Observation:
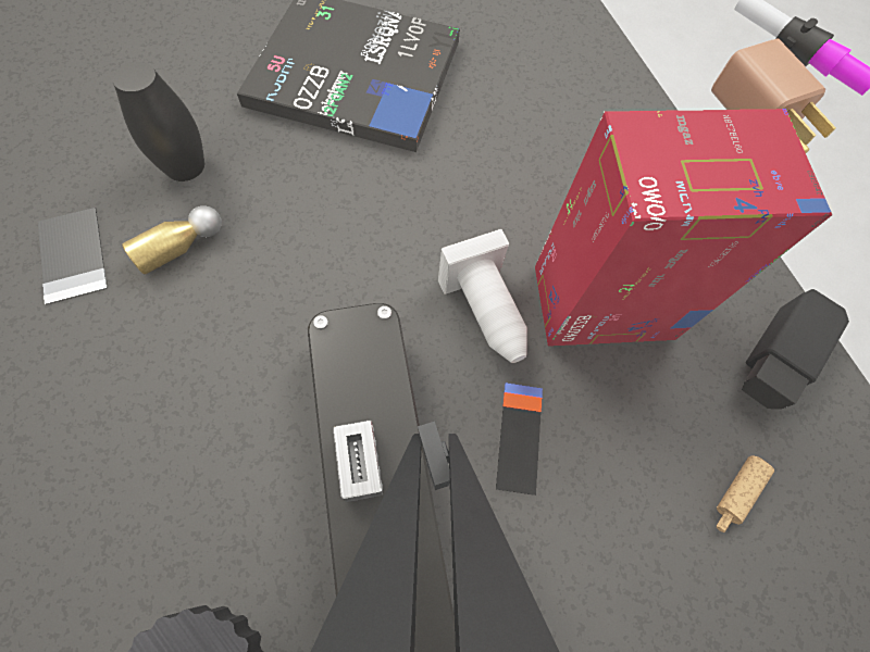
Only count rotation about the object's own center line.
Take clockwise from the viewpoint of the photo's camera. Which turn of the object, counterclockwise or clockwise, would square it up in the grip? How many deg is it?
Clockwise, 17°
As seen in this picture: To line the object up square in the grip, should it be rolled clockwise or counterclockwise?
Clockwise
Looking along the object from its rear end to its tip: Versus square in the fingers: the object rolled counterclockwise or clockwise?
Counterclockwise
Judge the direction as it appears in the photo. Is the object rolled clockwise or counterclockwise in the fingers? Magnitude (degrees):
Counterclockwise, 17°
